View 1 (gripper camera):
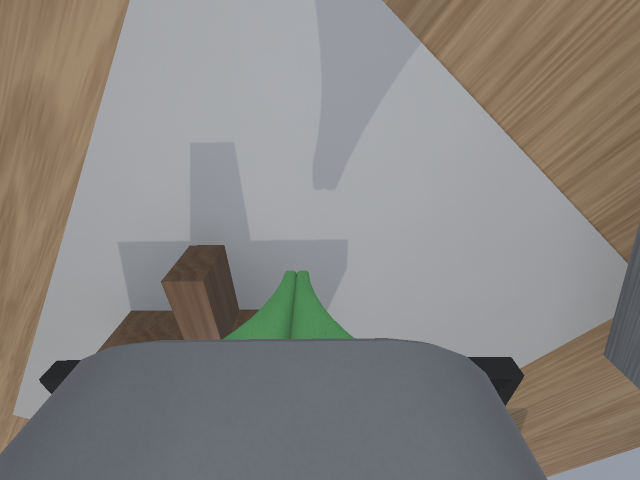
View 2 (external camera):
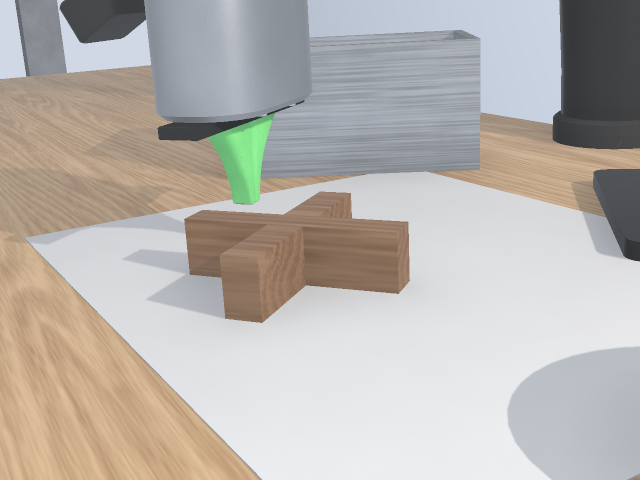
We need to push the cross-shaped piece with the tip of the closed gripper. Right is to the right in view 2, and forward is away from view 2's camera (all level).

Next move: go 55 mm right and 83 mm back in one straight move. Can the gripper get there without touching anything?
No
